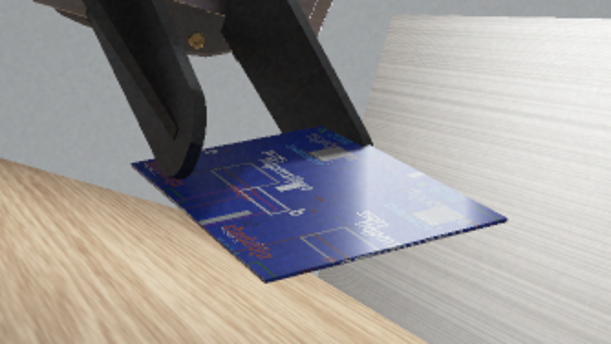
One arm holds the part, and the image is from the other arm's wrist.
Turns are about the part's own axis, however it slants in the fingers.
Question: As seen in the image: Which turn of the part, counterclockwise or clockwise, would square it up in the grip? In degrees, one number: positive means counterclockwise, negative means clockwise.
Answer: -23
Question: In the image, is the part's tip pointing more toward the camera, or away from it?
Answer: Toward
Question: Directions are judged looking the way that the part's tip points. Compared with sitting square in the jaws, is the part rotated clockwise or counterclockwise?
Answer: Clockwise
